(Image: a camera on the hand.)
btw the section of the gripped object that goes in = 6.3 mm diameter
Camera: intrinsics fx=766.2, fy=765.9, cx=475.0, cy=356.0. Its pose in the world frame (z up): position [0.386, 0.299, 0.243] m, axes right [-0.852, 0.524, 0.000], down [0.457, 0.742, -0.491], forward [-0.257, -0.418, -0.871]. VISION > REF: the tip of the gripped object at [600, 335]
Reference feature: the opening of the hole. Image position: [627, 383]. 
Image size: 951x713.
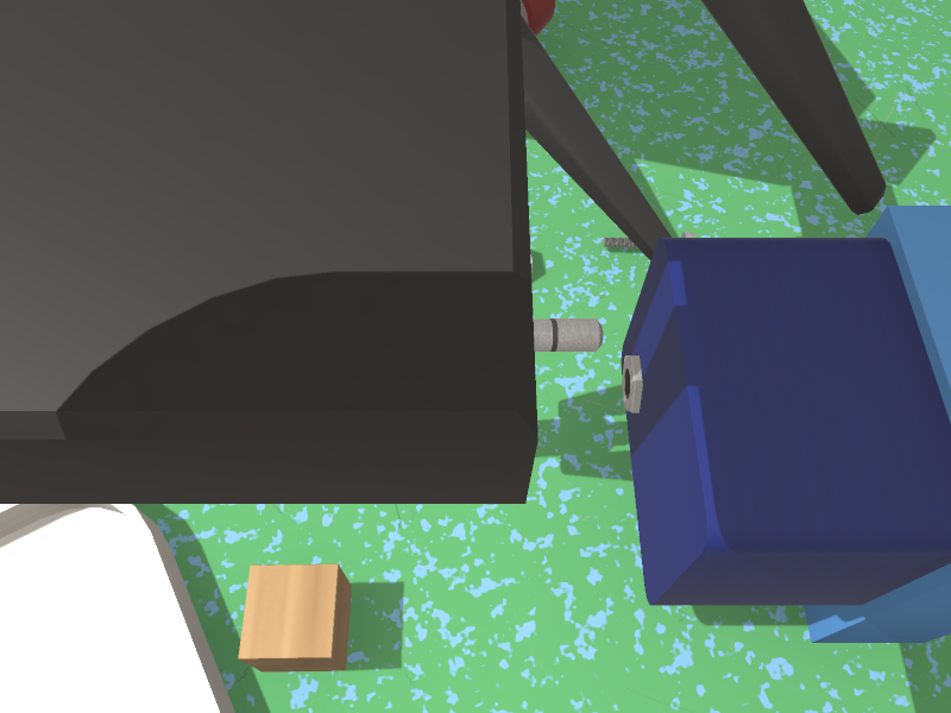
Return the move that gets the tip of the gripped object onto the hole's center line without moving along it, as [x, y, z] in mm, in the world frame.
[0.4, 0.7, -19.0]

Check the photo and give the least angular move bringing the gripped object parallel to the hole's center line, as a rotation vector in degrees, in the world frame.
[3, 5, -4]

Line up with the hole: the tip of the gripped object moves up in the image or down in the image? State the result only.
Down

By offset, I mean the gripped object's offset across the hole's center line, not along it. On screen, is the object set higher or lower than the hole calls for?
higher

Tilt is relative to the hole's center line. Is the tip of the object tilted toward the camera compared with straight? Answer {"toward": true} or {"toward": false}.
{"toward": false}

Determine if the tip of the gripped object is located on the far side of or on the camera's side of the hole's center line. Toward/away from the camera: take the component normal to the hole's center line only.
Camera's side

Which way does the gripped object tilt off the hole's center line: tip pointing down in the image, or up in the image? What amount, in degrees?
0.6 degrees up

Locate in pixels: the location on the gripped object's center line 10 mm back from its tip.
[549, 335]

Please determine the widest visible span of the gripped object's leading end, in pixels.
23

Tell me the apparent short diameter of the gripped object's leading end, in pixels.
6

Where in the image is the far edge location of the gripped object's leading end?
[596, 335]

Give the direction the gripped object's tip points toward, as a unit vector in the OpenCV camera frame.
[0.99, -0.01, 0.12]

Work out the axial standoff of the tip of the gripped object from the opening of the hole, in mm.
9

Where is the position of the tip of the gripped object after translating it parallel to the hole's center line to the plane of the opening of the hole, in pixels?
[644, 335]

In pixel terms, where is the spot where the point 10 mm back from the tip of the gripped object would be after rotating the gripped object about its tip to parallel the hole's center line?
[548, 335]
